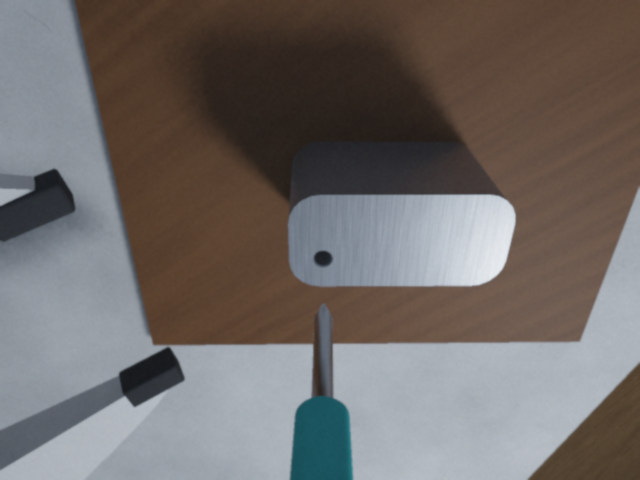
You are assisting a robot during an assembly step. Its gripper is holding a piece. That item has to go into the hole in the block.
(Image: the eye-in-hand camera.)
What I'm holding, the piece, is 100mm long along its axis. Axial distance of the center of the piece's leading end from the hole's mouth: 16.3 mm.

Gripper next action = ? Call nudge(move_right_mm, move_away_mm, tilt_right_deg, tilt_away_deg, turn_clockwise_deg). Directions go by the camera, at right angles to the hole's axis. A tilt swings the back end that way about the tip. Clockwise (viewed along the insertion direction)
nudge(0.3, -3.0, 2, 8, 0)
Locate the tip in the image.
[323, 304]
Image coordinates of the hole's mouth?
[322, 258]
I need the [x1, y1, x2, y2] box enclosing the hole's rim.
[313, 251, 331, 266]
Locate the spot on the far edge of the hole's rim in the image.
[323, 266]
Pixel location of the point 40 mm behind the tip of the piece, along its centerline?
[322, 420]
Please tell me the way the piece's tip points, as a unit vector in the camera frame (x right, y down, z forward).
[0.01, -0.41, 0.91]
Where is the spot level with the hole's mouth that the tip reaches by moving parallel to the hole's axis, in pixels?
[322, 267]
